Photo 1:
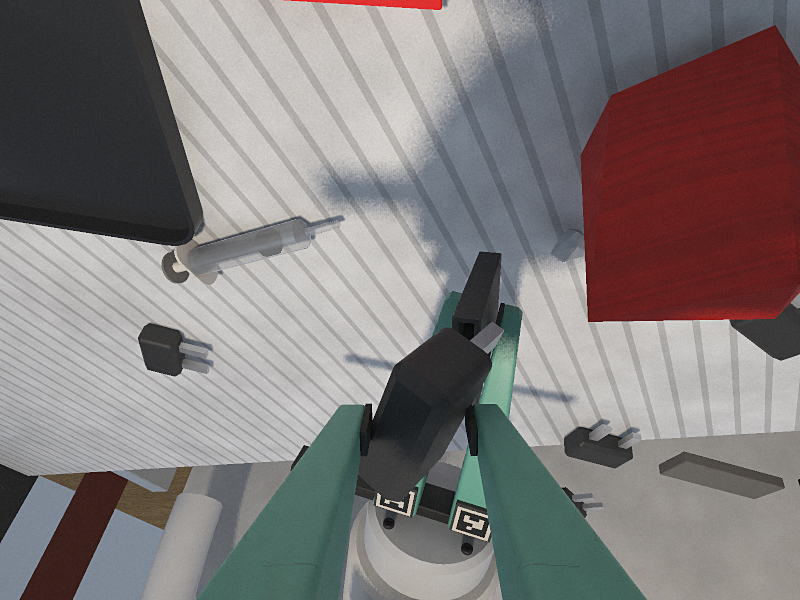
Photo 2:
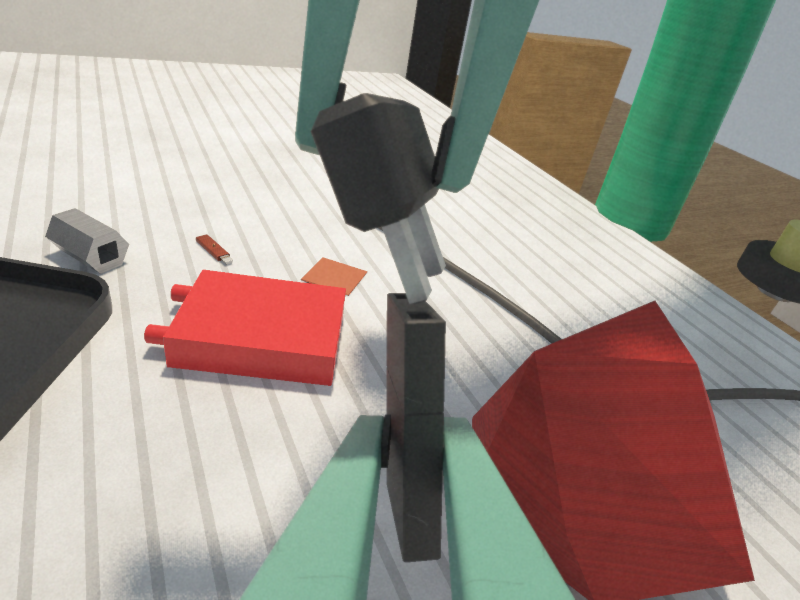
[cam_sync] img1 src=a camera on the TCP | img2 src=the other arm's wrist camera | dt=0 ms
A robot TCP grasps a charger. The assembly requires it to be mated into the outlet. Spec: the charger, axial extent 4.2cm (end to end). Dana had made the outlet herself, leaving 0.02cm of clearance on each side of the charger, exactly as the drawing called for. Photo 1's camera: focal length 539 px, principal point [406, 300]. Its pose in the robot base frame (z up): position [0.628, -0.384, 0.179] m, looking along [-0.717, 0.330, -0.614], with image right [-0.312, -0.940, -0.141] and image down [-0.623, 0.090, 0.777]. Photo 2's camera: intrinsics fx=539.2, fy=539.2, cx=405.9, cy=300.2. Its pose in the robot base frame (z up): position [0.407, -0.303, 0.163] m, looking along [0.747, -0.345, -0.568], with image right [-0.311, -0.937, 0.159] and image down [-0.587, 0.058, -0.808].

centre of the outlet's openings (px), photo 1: [464, 366]
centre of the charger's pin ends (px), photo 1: [479, 360]
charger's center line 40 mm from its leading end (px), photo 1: [396, 439]
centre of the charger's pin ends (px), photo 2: [430, 284]
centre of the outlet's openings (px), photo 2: [412, 304]
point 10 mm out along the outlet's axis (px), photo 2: [413, 260]
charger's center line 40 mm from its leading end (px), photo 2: [370, 114]
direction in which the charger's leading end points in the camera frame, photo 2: [0.33, 0.92, 0.23]
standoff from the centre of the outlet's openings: 3.7 mm
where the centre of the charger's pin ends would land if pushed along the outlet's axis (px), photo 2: [429, 300]
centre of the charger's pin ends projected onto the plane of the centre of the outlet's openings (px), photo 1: [481, 354]
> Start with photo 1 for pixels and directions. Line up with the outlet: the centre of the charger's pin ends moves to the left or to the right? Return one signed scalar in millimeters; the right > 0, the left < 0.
-3.7
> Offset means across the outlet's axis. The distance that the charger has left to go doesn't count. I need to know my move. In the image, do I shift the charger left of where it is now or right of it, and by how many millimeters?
Left of it, 3.7 mm
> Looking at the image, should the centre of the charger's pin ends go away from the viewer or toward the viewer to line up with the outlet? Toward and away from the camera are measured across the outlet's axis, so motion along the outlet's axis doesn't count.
away
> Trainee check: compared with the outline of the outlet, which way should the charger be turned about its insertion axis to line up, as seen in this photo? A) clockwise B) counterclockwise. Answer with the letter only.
B
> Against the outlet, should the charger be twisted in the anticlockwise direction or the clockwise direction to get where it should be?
anticlockwise
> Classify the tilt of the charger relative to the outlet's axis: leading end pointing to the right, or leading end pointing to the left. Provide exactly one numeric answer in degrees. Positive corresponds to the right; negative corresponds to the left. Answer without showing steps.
20
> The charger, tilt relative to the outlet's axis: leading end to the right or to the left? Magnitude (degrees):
right, 20°
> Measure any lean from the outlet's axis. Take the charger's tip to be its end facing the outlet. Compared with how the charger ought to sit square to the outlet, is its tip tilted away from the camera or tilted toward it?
Toward it
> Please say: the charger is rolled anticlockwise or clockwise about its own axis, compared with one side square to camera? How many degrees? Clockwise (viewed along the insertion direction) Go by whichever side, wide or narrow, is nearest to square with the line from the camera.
anticlockwise, 14°
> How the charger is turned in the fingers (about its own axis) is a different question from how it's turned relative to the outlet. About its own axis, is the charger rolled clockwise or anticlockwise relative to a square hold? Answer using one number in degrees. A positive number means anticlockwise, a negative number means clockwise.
-21
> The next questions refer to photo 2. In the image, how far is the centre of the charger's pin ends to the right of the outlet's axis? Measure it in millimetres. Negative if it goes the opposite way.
3.9
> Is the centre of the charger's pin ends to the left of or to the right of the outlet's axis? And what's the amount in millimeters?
right, 3.9 mm
